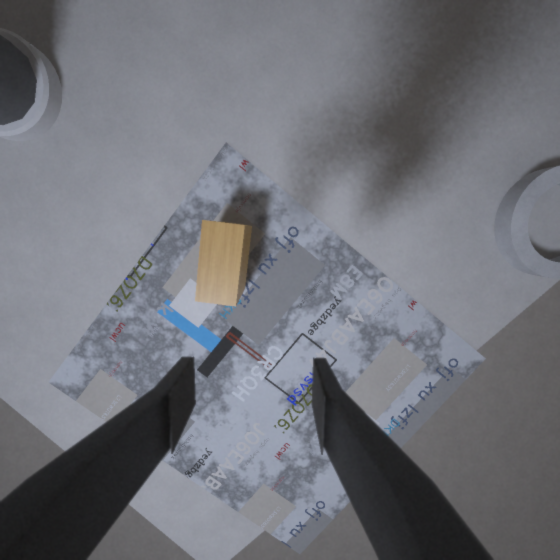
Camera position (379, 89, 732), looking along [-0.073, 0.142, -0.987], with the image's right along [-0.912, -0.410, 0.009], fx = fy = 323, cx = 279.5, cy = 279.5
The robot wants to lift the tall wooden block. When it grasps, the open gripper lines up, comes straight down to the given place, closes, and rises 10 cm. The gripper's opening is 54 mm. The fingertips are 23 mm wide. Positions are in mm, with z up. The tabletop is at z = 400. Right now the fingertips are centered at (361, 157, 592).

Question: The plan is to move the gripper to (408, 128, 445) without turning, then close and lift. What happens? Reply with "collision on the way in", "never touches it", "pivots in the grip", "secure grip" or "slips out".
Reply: secure grip

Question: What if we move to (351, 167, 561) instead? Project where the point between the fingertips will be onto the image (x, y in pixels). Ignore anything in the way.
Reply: (266, 375)

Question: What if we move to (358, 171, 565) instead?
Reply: (252, 381)
